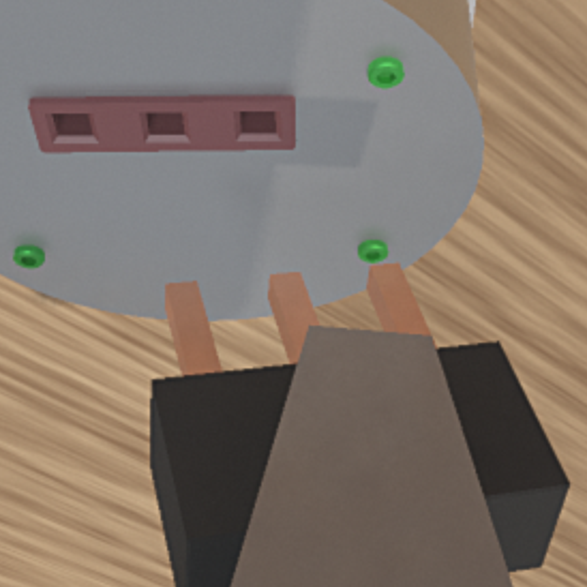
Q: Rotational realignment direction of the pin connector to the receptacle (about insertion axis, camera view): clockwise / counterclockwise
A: counterclockwise
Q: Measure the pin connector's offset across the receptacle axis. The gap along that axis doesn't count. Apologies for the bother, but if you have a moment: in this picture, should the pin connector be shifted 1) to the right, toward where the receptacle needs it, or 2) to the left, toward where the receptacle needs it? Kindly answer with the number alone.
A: 2
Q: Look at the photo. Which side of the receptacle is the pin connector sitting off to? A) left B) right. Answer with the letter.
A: B
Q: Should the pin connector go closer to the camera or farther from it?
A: Farther
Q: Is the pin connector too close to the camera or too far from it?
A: Too close
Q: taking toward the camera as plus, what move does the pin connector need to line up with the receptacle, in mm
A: -6.8 mm
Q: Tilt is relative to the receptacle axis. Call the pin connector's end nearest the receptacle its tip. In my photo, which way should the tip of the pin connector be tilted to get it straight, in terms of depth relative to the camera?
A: Toward the camera
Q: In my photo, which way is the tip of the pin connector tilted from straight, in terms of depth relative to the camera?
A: Away from the camera
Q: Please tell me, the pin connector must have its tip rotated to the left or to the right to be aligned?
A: To the right.
